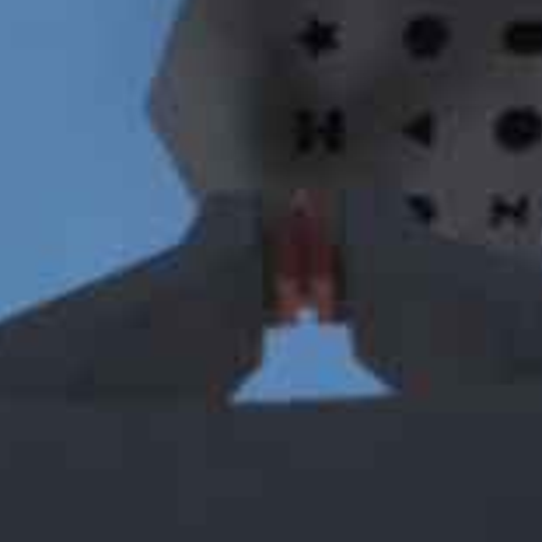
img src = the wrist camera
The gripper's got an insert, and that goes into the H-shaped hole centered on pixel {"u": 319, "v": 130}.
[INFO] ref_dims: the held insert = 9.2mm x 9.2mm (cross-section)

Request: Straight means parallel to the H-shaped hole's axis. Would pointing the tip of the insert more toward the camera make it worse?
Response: No
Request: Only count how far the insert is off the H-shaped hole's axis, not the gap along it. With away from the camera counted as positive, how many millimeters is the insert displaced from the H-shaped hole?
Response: 14.1 mm
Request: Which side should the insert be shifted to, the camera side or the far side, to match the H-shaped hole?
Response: The camera side, 14.1 mm.
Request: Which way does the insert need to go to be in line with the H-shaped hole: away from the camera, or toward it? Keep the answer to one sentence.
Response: It needs to go toward the camera.
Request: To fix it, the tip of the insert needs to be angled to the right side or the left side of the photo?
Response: It needs to be angled to the right side.
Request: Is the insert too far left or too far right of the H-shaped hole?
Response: left
